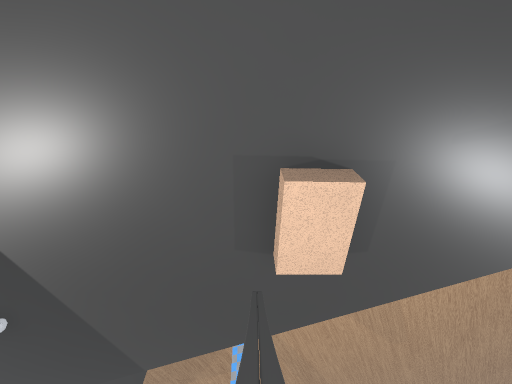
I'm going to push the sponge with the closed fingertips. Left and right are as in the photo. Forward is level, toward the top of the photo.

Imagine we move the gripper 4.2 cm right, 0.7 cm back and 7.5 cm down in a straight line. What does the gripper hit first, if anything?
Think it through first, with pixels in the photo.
Path of the gripper's tip: (257, 295) to (307, 219)
Height above the table: 13.4 cm to 5.9 cm
Nothing is in the way.
Answer: Nothing
